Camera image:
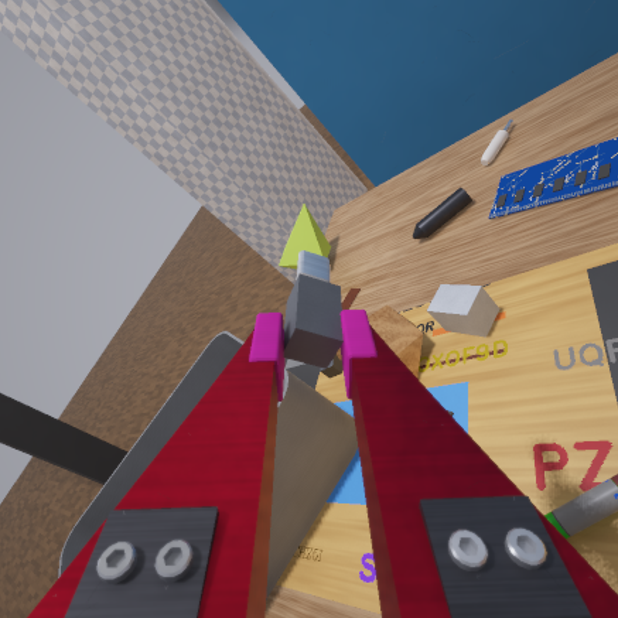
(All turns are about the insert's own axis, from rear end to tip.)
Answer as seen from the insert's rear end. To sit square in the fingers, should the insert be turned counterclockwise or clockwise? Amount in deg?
22 degrees counterclockwise
